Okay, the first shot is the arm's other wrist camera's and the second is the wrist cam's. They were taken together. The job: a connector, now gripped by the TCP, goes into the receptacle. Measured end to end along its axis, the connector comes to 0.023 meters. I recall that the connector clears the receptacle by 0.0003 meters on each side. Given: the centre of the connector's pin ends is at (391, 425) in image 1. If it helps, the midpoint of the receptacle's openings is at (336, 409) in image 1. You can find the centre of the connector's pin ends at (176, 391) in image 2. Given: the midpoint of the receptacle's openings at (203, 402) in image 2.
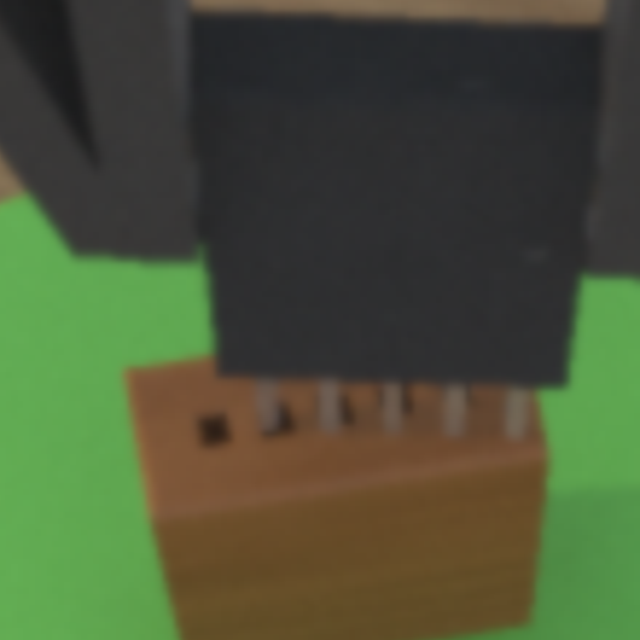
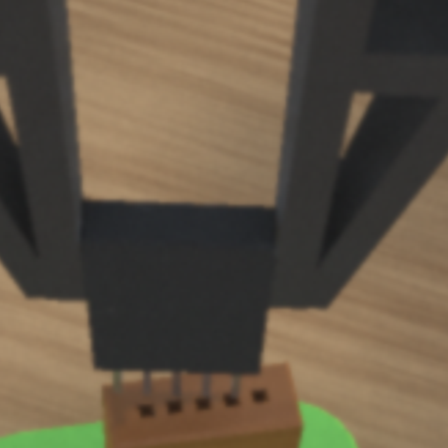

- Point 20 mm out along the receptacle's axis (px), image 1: (318, 147)
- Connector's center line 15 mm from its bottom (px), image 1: (395, 202)
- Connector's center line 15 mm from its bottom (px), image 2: (178, 289)
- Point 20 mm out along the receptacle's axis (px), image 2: (215, 237)
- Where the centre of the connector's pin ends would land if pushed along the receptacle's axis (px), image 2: (176, 393)
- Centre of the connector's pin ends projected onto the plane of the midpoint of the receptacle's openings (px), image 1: (392, 428)

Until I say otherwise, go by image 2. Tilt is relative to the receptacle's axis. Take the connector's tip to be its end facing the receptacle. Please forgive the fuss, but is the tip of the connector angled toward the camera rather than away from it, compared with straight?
No

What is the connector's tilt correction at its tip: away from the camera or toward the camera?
The tip needs 6° toward the camera.

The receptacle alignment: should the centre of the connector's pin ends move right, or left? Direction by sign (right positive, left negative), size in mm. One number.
2.3

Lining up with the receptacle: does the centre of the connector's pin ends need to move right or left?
Right

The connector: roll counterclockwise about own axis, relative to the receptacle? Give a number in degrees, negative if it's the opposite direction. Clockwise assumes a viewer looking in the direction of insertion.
-11

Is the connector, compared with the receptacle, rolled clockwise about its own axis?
Yes

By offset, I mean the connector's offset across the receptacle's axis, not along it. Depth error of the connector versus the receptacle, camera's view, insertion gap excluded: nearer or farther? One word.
farther

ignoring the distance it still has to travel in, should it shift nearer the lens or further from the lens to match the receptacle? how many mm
nearer the lens, 0.7 mm
